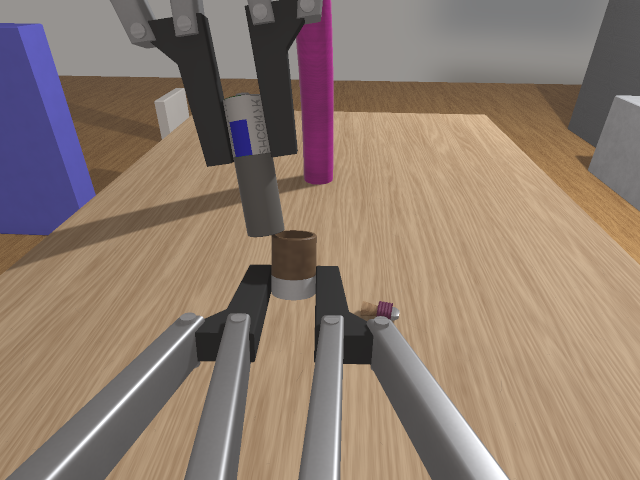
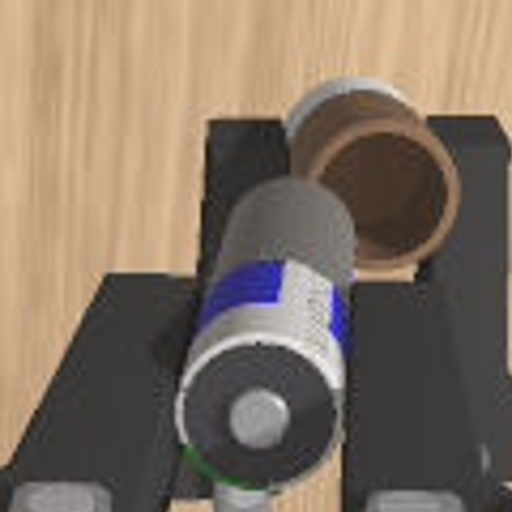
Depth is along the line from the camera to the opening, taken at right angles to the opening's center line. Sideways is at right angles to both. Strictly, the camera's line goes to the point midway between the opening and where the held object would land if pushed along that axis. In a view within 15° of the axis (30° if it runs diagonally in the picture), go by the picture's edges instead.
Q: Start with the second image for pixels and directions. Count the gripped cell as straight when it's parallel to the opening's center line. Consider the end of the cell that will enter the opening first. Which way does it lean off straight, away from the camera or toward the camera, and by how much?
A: Away from the camera, 4.0°

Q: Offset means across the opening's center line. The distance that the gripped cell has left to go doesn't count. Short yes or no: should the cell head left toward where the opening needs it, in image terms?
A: No

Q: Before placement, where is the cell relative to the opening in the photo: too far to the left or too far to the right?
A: It's too far to the left.

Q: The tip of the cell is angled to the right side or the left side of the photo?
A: It is angled to the right side.
